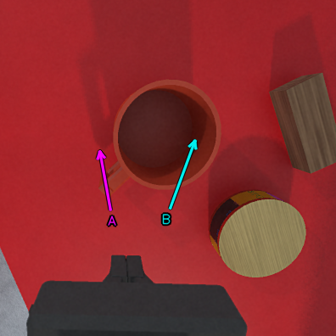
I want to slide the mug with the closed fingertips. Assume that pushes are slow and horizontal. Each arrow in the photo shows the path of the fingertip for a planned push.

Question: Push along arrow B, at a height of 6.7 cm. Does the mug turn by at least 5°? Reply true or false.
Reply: true
